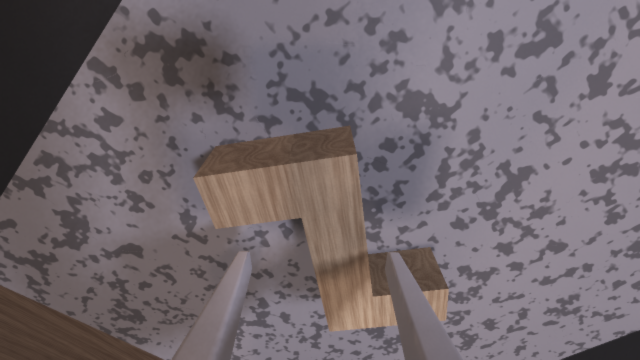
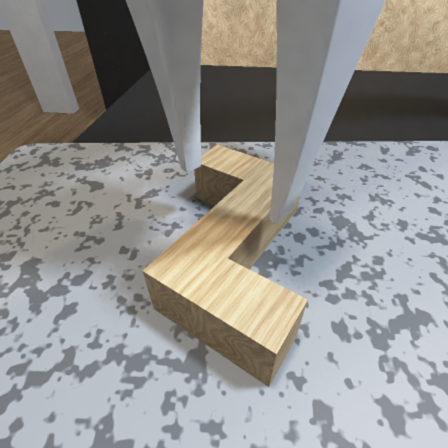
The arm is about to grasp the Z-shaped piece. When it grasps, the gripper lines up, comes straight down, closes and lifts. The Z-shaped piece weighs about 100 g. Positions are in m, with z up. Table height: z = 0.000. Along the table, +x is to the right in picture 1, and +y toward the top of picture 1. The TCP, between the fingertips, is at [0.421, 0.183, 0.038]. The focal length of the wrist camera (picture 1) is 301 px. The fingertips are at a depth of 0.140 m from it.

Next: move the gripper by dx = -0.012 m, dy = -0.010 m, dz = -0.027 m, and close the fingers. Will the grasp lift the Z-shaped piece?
No.

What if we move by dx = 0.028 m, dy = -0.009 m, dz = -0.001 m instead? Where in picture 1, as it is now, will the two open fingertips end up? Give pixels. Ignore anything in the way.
[311, 272] and [441, 273]

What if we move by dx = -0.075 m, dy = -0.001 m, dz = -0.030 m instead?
[127, 220] and [240, 221]
